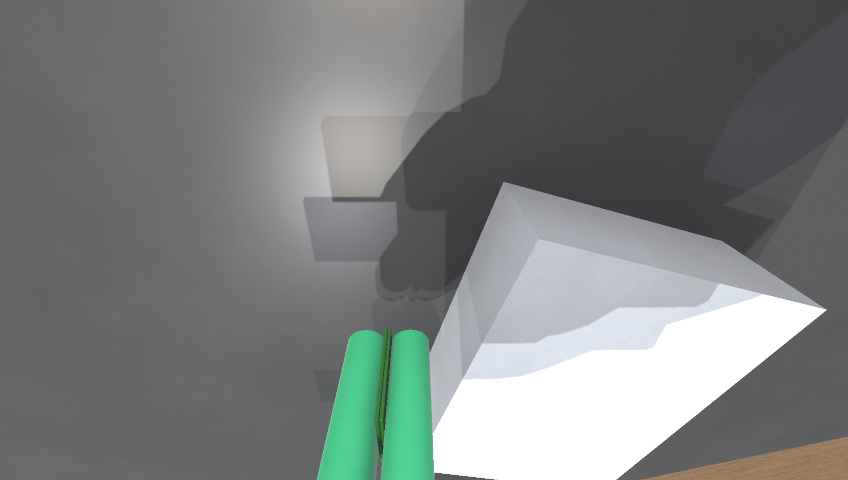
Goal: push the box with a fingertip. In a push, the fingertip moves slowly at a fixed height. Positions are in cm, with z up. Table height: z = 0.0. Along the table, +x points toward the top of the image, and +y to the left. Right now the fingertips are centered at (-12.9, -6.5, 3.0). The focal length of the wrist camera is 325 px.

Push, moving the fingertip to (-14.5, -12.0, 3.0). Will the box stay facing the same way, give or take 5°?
Yes.

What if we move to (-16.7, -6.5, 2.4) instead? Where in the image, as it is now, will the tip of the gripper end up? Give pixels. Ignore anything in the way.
(395, 397)

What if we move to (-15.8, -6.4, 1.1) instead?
(393, 360)

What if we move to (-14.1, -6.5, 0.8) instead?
(394, 326)

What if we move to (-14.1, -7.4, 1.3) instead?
(415, 336)

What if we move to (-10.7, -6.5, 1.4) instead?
(389, 271)

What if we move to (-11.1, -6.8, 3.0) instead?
(395, 311)
